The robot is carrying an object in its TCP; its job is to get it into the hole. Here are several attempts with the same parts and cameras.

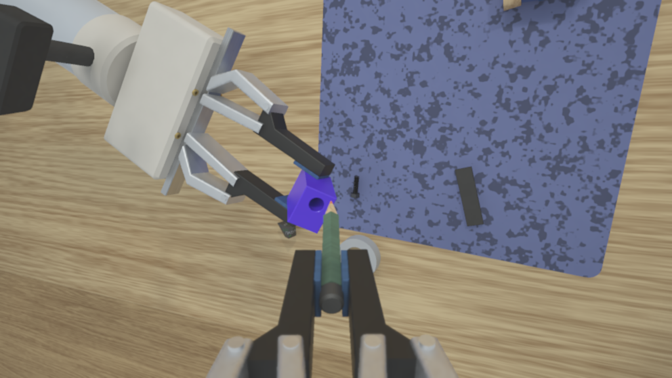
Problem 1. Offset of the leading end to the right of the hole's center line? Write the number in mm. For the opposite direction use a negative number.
+8.4
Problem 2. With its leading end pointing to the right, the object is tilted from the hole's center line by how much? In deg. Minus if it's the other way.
+6
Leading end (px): (331, 201)
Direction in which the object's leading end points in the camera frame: [-0.01, -0.39, 0.92]
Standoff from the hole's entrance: 22.6 mm

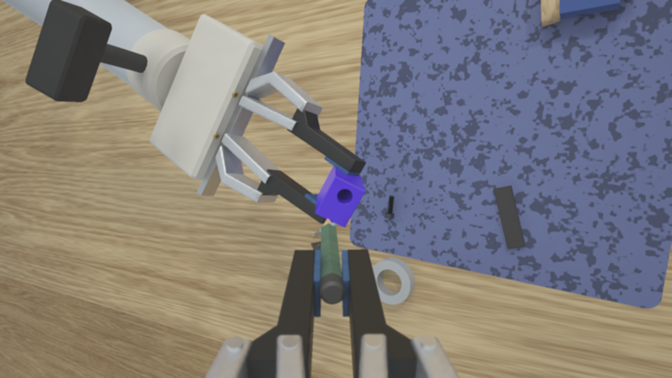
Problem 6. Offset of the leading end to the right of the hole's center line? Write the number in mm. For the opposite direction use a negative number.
-10.2
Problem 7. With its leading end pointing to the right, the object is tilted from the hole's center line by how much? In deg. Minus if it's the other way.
-2
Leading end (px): (327, 219)
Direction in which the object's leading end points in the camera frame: [-0.04, -0.23, 0.97]
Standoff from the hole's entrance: 21.1 mm

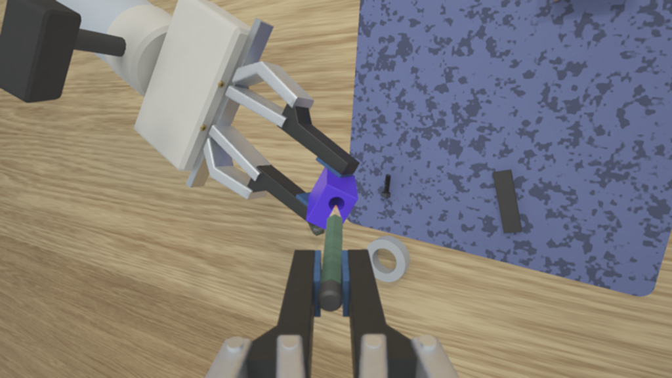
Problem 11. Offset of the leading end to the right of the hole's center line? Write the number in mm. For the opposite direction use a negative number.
-0.4
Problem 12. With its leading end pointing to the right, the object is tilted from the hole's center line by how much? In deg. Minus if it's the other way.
+2
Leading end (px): (335, 206)
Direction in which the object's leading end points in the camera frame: [0.02, -0.35, 0.94]
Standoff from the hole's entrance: 10.9 mm
